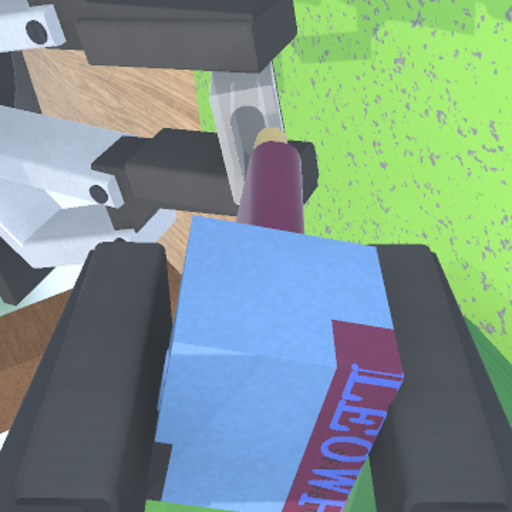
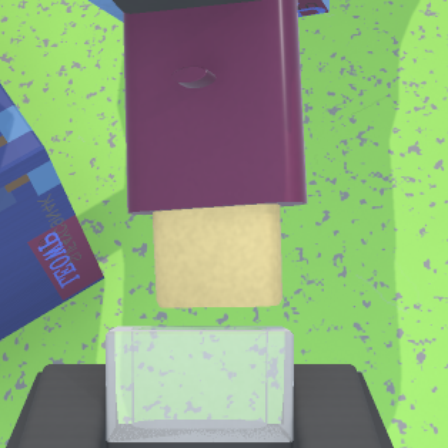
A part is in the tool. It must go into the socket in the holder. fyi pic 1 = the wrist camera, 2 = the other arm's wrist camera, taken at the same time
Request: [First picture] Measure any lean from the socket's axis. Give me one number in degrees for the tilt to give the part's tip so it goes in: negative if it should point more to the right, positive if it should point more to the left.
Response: +2°
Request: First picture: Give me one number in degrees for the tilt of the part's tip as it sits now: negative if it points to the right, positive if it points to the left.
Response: -2°
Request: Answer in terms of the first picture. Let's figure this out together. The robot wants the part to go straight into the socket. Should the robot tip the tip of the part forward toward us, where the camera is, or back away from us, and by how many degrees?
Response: Forward toward us, 2 degrees.
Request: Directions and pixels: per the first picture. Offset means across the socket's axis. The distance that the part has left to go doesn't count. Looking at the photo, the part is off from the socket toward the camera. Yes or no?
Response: No
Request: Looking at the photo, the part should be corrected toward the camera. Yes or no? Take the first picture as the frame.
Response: Yes
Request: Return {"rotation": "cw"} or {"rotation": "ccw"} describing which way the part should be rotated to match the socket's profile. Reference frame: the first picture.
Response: {"rotation": "ccw"}
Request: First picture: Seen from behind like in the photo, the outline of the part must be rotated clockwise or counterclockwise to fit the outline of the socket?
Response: counterclockwise
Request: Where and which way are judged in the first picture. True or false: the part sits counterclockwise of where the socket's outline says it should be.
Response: False.
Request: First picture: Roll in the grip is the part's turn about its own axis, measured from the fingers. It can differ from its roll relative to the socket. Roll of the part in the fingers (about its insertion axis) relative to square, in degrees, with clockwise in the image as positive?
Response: 11°
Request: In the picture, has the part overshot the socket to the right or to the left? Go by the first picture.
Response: It has overshot to the right.
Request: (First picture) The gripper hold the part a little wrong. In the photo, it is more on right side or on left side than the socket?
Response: Right side
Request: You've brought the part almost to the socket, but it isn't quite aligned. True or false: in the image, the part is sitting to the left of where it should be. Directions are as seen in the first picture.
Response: False
